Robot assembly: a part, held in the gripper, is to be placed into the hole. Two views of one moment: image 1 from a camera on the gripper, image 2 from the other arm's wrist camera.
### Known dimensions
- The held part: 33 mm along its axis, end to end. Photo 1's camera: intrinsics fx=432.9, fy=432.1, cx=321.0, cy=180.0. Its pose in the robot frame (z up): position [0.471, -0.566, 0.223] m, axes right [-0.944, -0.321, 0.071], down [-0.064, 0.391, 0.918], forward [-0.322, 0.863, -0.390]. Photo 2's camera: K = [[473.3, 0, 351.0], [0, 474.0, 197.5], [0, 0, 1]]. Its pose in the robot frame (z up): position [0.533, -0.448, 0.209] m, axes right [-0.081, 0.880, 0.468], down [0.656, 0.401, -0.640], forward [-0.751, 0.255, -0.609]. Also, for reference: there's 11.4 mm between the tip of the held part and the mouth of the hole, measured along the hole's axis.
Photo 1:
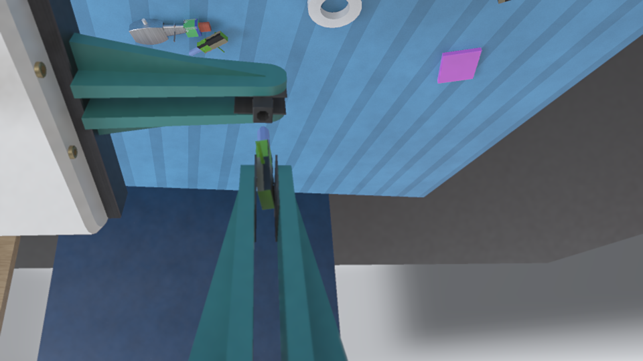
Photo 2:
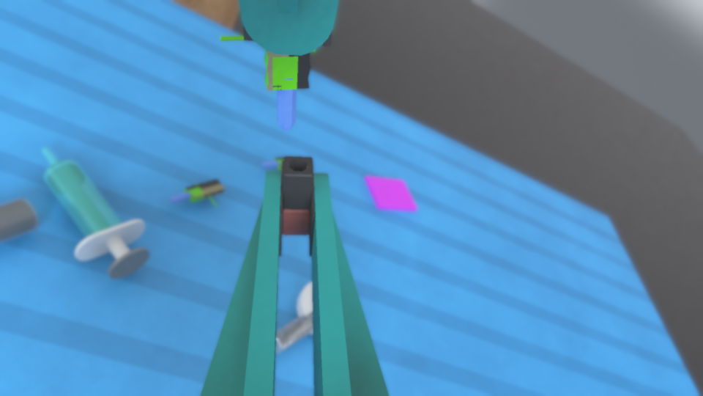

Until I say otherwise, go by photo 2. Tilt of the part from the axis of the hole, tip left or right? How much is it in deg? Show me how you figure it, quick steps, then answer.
Tip at (286, 127)
10 mm back along its center line: (287, 89)
If it were straight, that would be at (287, 90)
The difference has a component of 0.2 px left
At about 4.8 px/mm, that's 0.2 / 4.8 = 0.0 mm
Its rear end leans asin(0.0 / 10) = 0° that way
Final answer: 0°
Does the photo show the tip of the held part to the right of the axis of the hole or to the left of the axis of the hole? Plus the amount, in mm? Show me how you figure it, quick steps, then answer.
Tip at (286, 127), hole at (298, 165)
Gap along the axis ≈ 11.4 mm
Pushed straight in, it lands at (285, 164)
Its miss has a component of 13.0 px left
Scale that way ≈ 4.14 px/mm
Offset = 13.0 / 4.14 = 3.1 mm
Final answer: Left, 3.1 mm
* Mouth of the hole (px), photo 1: (262, 115)
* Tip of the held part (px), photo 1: (263, 128)
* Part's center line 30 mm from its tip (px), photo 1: (266, 192)
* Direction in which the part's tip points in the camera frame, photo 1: [-0.12, -0.71, 0.70]
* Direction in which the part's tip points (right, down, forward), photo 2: [-0.11, 0.70, 0.71]
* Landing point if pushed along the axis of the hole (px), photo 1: (262, 108)
